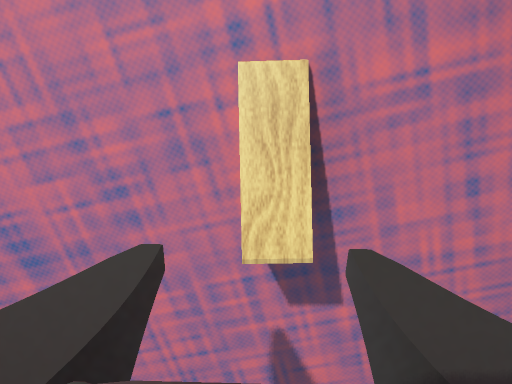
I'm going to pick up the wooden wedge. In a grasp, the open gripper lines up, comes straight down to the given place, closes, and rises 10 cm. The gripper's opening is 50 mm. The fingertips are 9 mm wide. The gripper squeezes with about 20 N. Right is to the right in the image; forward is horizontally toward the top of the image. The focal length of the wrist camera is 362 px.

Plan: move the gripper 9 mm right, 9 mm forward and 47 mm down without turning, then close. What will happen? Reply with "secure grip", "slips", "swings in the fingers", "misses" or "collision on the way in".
secure grip

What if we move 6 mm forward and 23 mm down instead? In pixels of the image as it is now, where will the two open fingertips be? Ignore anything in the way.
(179, 201) and (333, 204)

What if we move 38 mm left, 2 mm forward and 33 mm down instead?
(78, 201) and (218, 204)

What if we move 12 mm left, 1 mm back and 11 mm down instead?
(132, 239) and (298, 243)

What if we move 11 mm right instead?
(205, 257) and (388, 261)
